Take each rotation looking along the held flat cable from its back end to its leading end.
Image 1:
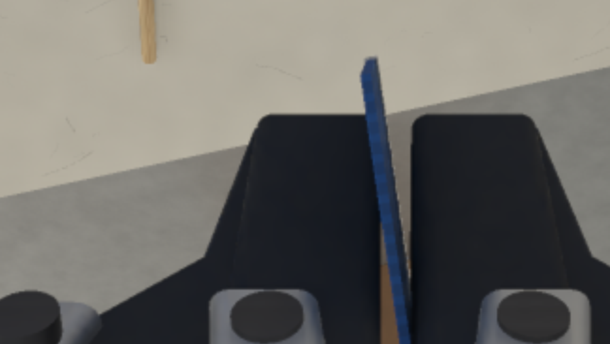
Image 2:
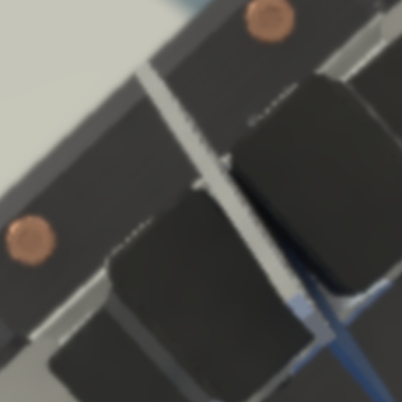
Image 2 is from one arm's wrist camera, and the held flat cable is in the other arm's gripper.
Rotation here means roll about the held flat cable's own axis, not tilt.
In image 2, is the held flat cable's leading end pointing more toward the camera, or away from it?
toward
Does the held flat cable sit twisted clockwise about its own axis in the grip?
no
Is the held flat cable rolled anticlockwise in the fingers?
yes
